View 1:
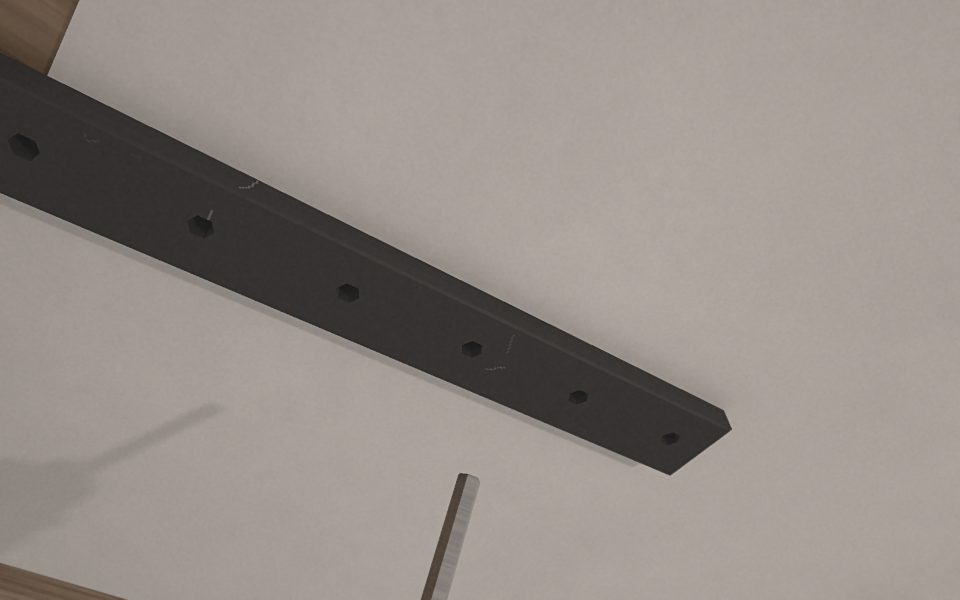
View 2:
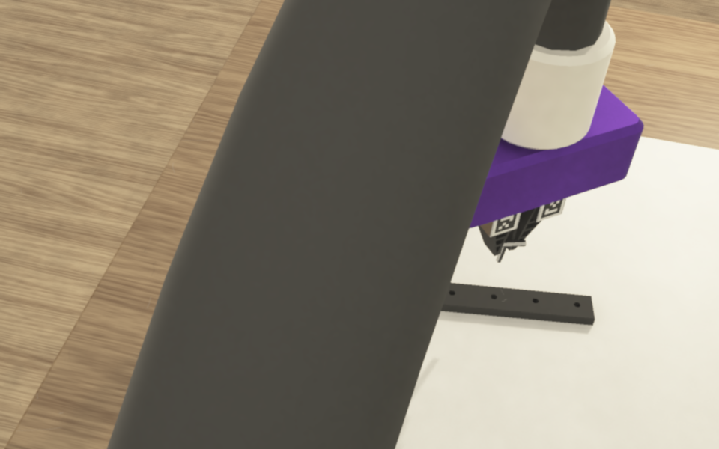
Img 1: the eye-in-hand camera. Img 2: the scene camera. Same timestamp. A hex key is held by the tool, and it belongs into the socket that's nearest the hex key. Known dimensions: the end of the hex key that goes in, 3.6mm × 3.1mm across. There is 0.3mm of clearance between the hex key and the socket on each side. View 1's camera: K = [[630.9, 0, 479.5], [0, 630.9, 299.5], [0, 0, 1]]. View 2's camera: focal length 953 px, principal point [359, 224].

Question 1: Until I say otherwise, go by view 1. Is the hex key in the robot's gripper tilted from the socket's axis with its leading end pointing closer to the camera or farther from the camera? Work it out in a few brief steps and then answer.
If it were straight, the hex key would be seen about 55° from end-on
It's seen about 78° from end-on
Its tail end leans 78 - 55 = 23° farther from the camera, so its leading end points closer to the camera
=> closer
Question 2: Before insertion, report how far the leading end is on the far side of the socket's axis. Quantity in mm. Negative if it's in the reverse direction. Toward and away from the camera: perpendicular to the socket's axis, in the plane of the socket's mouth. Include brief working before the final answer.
View 1: leading end at [469, 476], socket at [471, 349]
View 2: leading end at [498, 260], socket at [493, 296]
Let g be the gap along the axis, d the offset away from view 1's camera, and s the offset to the right in view 1
s ≈ -0.8 mm
In view 1 it looks 18.7 mm out along the axis: 0.69 g + 0.73 d = 18.7
In view 2 it looks 21.5 mm out along the axis: 0.69 g - 0.5 d + 0.52 s = 21.5
Solving: g = 29.9 mm, d = -2.6 mm
=> -2.6
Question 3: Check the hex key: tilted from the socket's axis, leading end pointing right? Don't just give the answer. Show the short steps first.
Leading end at [469, 476]
10 mm back along its center line: [449, 546]
If it were straight, that would be at [471, 539]
The difference has a component of 22.2 px left
At about 7.28 px/mm, that's 22.2 / 7.28 = 3.0 mm
Its tail end leans asin(3.0 / 10) = 17° that way, so its leading end points right
=> yes
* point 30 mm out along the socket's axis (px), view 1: [475, 487]
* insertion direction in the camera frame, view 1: [-0.03, -0.63, 0.78]
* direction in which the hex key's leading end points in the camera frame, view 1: [0.28, -0.84, 0.46]
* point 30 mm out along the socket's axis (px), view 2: [502, 262]
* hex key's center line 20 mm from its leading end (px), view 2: [502, 250]
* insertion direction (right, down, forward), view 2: [-0.07, 0.72, 0.69]
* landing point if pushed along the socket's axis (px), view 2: [490, 294]
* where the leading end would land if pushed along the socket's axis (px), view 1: [467, 339]
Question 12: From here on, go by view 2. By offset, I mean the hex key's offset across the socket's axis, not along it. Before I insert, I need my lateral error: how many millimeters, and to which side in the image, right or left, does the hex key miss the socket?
2.4 mm, left
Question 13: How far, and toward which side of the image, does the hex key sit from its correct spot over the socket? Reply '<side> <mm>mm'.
left 2.4mm
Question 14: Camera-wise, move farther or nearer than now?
Nearer
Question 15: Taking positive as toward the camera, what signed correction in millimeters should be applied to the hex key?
+1.2 mm
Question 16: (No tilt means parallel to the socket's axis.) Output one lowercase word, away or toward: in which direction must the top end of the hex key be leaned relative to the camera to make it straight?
away
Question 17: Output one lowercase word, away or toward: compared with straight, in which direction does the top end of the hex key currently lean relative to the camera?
toward
